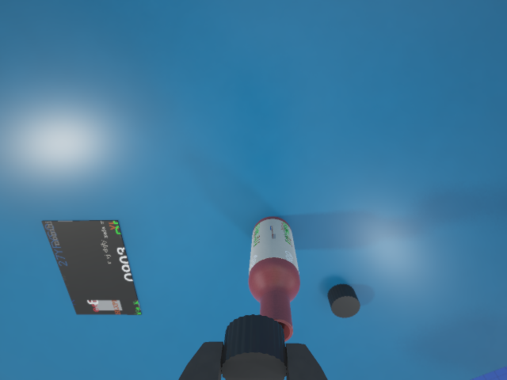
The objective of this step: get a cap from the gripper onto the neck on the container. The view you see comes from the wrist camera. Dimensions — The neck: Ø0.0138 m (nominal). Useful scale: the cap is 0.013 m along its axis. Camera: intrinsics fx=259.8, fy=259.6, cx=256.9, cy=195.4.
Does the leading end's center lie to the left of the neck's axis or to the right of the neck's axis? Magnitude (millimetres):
8.1 mm left

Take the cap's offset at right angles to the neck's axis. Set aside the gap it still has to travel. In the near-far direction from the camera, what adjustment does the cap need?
Move it farther from the camera.

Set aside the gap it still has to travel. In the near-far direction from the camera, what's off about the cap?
It's too near the camera.

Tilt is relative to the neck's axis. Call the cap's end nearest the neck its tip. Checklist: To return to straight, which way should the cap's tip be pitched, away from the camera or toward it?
The tip should be pitched 6° away from the camera.

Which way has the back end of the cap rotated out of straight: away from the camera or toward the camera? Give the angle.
Away from the camera, 6°

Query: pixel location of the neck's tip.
x=276, y=332

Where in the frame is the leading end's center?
x=254, y=333

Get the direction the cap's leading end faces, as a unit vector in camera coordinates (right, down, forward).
[0.01, -0.47, 0.88]

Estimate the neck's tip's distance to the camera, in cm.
12.0 cm

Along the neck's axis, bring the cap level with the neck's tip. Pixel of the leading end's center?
x=255, y=308

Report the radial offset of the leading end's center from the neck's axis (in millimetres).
14.7
